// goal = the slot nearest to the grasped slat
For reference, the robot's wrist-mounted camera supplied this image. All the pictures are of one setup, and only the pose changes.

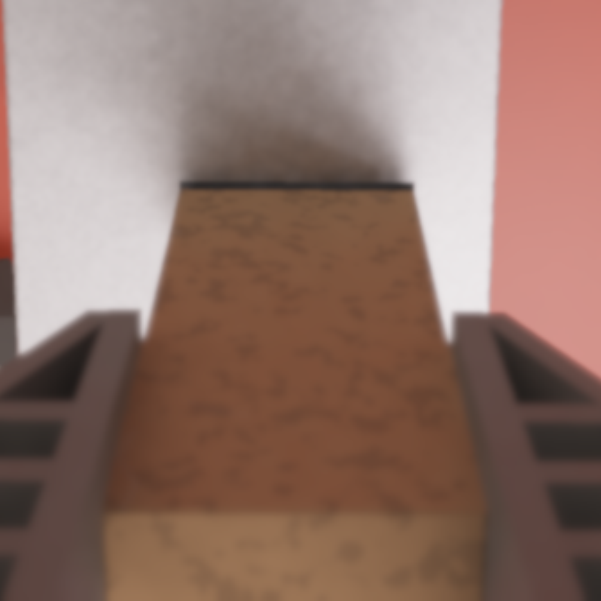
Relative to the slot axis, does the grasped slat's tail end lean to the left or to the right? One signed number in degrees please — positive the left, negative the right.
0
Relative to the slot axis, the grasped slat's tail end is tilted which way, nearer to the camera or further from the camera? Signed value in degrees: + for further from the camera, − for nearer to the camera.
0
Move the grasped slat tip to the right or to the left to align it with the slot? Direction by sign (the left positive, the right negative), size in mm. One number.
0
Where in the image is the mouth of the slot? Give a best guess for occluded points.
[297, 216]
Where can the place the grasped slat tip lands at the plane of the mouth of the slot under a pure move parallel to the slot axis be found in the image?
[297, 216]
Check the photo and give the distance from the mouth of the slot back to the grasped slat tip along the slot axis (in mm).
2 mm

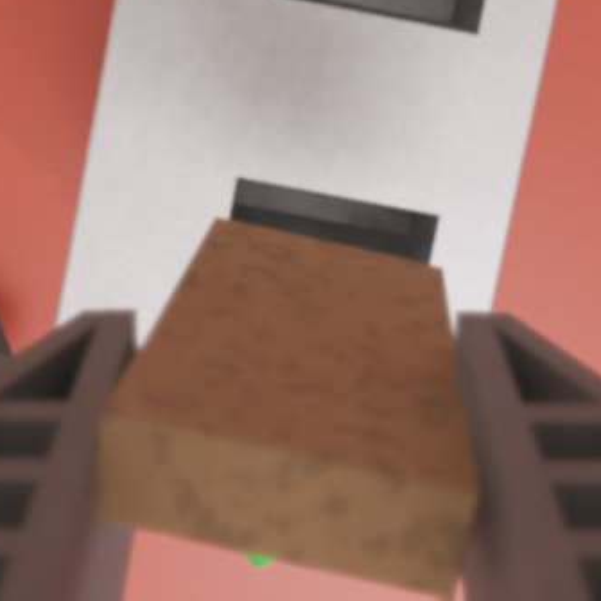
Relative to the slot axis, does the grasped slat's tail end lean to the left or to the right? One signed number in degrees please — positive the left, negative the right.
5
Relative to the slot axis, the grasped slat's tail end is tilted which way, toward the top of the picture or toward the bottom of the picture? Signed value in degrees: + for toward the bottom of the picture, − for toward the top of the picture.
0
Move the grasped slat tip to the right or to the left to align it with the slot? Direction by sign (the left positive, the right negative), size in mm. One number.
-2
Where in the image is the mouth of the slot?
[332, 227]
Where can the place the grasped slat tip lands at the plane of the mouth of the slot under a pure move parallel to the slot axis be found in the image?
[313, 235]
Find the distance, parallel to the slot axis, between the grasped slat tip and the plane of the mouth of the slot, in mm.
Hard to tell from nearly end-on: probably 10 to 29 mm. A side view would help.

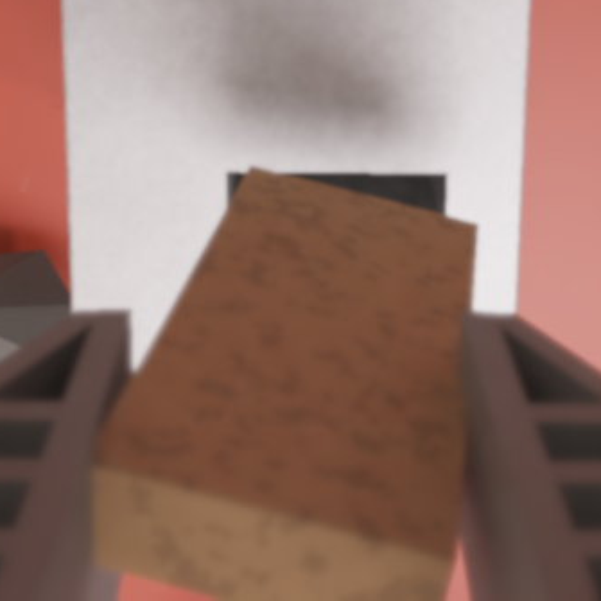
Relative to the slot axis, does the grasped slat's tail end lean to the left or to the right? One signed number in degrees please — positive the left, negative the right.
7
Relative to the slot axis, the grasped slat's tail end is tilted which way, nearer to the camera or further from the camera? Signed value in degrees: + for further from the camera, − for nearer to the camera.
-1
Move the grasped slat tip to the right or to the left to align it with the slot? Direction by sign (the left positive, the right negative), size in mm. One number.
2
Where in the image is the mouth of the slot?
[336, 205]
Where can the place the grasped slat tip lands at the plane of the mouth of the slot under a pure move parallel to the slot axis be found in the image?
[352, 189]
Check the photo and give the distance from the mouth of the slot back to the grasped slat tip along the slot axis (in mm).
12 mm

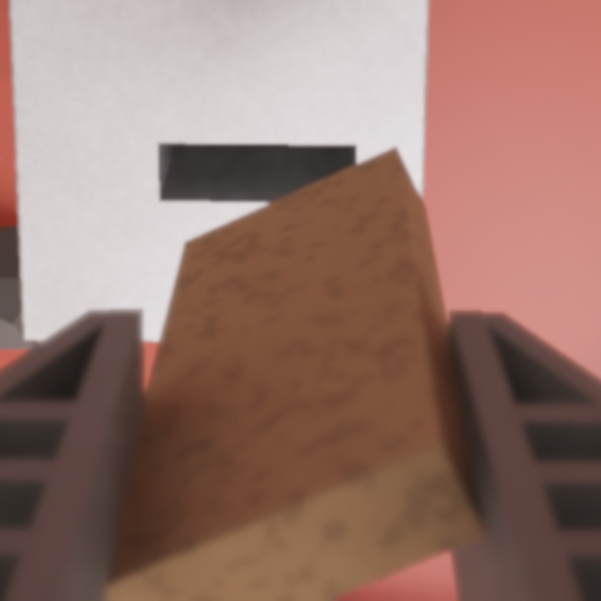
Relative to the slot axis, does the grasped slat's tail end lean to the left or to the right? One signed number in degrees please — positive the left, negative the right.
1
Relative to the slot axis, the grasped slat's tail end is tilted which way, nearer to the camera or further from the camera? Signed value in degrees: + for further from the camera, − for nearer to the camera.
0
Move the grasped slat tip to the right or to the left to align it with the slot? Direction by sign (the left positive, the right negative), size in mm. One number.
5
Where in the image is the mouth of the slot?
[257, 173]
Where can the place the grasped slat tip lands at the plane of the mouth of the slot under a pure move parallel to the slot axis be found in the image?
[305, 138]
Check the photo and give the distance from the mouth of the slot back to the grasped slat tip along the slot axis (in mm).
30 mm

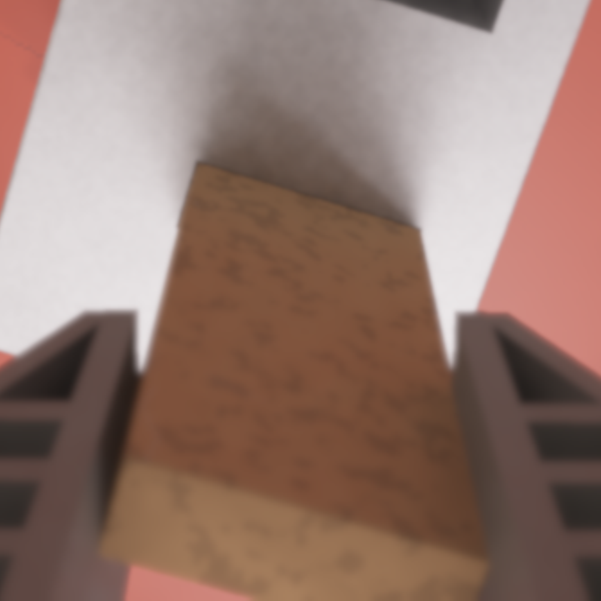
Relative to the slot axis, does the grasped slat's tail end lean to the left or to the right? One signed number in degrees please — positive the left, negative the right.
0
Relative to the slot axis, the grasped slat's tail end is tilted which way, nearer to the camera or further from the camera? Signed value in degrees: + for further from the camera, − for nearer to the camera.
0
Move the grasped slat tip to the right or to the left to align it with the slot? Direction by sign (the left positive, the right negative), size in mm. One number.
0
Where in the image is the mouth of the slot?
[299, 228]
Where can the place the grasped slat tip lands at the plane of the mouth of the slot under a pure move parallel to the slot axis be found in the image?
[299, 227]
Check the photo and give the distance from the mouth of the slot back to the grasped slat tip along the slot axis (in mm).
0 mm

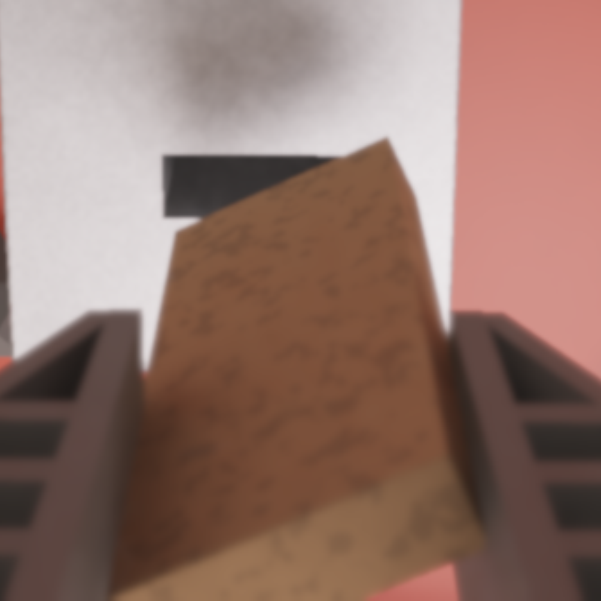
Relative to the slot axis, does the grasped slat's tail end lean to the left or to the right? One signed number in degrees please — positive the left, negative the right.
1
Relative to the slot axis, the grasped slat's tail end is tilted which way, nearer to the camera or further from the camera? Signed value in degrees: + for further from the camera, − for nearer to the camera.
0
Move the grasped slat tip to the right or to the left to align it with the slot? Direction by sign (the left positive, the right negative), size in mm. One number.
2
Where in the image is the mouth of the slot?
[271, 187]
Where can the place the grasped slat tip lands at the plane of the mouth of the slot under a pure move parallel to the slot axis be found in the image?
[294, 170]
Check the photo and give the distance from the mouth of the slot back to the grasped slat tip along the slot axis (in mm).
13 mm
